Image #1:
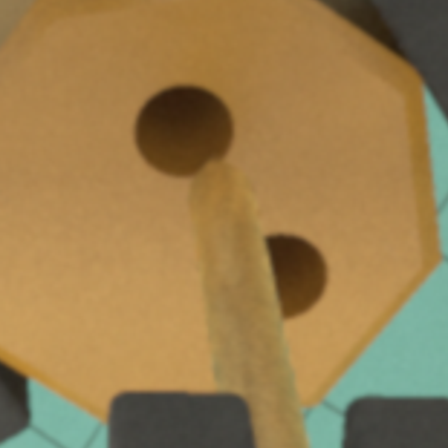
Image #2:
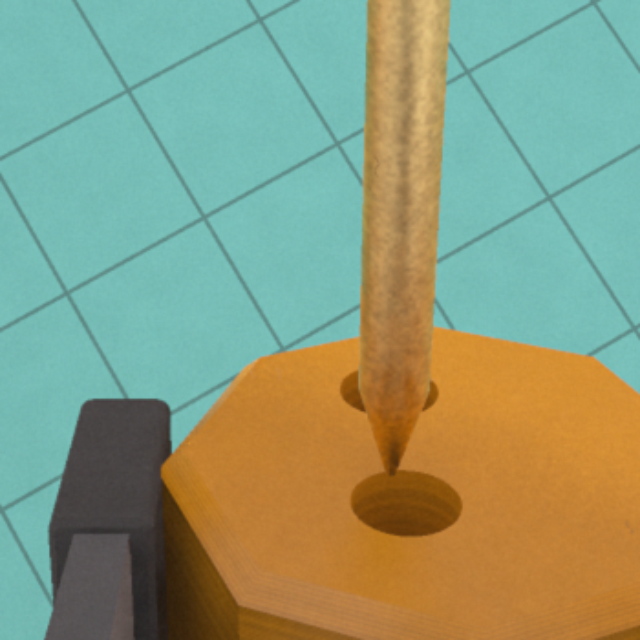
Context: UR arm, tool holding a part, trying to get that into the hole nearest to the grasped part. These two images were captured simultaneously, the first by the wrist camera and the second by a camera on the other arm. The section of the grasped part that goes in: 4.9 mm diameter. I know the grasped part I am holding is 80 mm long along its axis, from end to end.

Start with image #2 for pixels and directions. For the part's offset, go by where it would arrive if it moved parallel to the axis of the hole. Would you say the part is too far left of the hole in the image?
Yes
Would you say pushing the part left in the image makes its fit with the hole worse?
Yes
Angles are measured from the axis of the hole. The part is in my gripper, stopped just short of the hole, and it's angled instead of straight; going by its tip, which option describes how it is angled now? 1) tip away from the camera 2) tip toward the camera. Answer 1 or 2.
1
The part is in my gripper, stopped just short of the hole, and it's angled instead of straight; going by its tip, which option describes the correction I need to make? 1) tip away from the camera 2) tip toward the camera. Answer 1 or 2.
2
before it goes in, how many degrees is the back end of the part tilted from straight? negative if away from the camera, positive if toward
+2°
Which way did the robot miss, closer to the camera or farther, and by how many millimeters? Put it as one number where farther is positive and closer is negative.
+3 mm
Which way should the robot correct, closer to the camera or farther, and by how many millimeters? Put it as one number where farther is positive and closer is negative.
-3 mm
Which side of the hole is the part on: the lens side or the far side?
the far side
